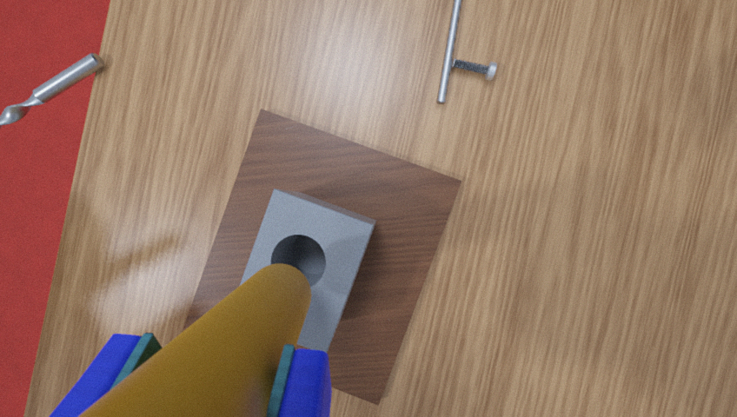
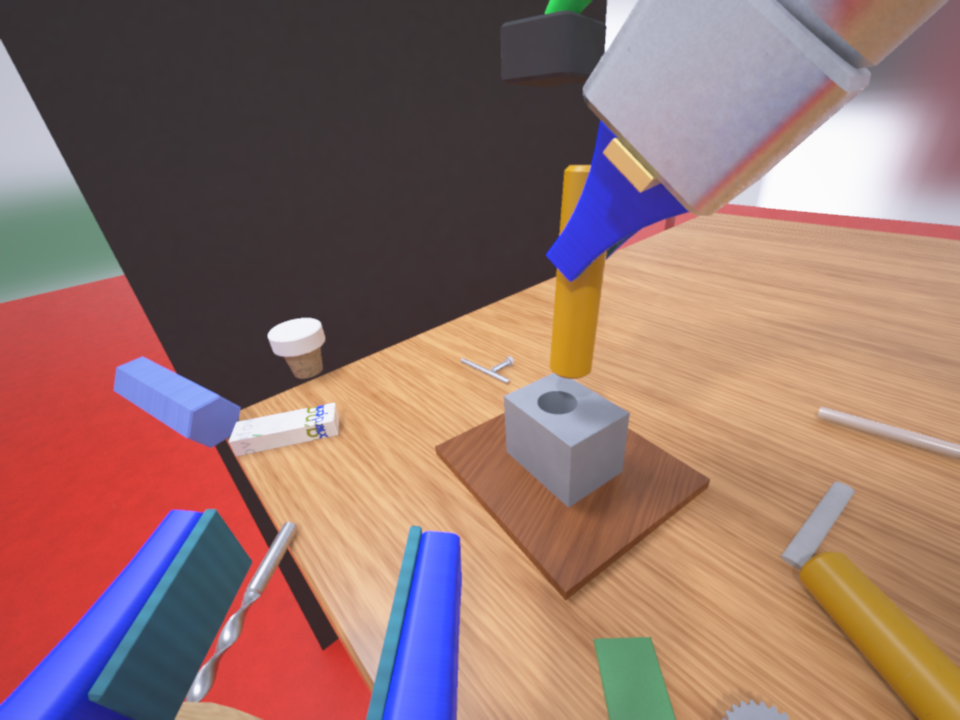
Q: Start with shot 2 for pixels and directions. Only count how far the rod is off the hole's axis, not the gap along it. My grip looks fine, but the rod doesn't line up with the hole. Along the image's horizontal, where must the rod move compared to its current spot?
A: To the left of it.
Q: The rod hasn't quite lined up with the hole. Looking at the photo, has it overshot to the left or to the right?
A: It has overshot to the right.
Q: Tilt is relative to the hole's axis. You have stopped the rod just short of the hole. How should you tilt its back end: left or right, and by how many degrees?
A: Left, 3°
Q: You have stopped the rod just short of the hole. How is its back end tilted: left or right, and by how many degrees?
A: Right, 3°
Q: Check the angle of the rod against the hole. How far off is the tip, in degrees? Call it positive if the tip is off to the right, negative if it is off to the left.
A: -3°
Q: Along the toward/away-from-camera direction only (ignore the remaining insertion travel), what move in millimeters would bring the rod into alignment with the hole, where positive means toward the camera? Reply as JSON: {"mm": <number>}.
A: {"mm": -4.1}
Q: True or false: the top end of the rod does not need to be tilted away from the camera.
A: True
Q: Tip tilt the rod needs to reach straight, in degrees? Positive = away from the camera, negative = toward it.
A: +5°
